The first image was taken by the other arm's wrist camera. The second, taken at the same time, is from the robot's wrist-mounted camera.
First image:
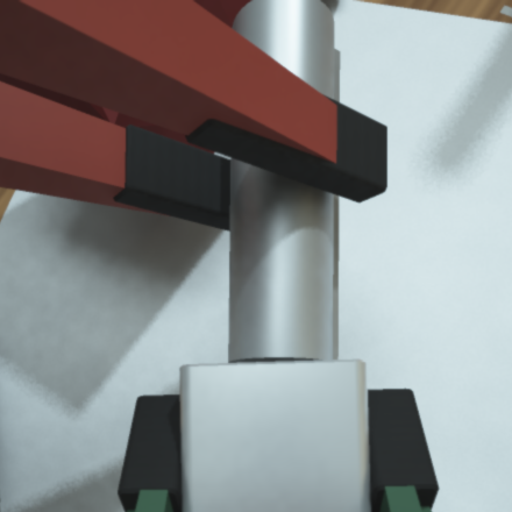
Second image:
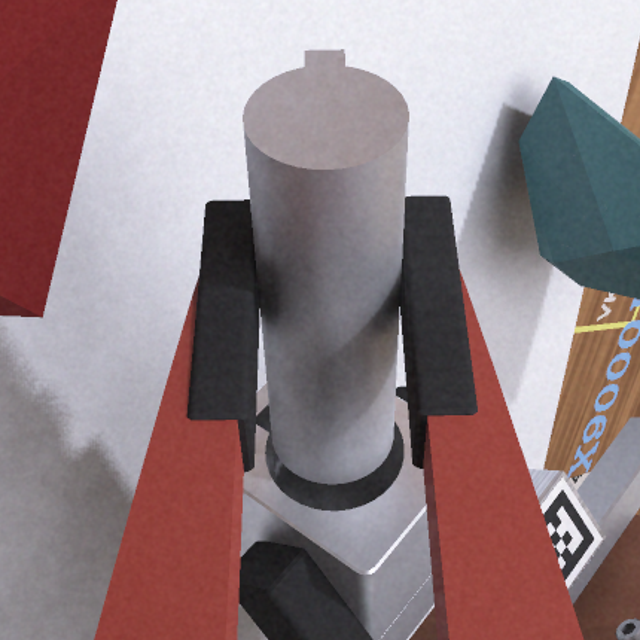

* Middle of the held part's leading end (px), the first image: (279, 363)
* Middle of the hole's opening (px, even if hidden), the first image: (272, 372)
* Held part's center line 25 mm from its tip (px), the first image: (281, 229)
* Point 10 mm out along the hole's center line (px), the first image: (270, 317)
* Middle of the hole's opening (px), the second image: (334, 449)
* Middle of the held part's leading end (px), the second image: (332, 432)
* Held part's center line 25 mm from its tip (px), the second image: (330, 328)
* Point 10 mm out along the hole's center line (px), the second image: (332, 413)
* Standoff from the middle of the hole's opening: 1.7 mm
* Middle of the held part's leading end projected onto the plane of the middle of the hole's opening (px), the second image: (333, 438)
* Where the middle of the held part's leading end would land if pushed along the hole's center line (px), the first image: (280, 372)
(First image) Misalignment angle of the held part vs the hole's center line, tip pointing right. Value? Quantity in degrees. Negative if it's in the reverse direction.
-2.0
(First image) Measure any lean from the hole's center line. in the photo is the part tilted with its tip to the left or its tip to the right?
left
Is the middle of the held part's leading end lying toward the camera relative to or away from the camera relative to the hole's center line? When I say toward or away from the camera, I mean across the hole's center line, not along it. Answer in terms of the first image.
Away
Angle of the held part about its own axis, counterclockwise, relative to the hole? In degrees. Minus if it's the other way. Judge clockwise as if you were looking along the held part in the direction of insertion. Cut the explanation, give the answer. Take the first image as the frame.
-50.6
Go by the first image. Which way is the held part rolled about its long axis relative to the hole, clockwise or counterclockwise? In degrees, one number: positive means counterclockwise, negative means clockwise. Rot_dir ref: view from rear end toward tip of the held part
-50.6
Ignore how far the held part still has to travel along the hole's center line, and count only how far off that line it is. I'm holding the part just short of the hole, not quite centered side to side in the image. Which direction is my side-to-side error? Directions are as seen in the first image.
Rightward.
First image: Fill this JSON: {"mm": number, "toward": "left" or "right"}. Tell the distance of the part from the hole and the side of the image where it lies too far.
{"mm": 1.5, "toward": "right"}
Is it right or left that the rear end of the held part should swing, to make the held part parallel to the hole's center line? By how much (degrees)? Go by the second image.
1.3° left
